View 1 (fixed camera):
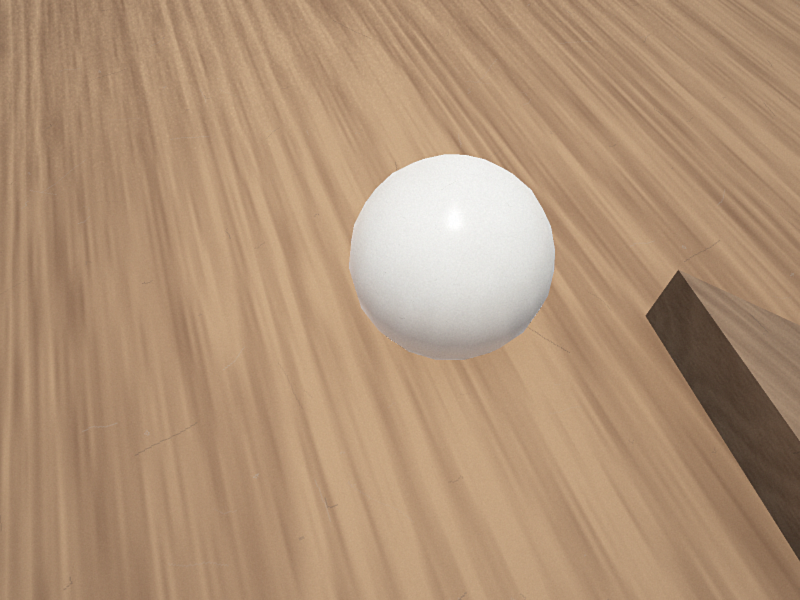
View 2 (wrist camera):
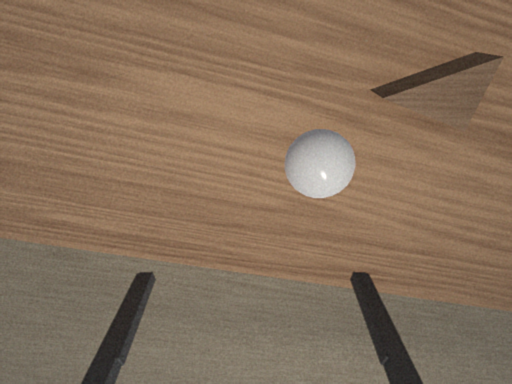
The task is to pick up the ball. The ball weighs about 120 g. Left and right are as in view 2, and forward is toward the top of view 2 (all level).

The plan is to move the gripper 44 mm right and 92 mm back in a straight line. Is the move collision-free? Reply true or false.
true
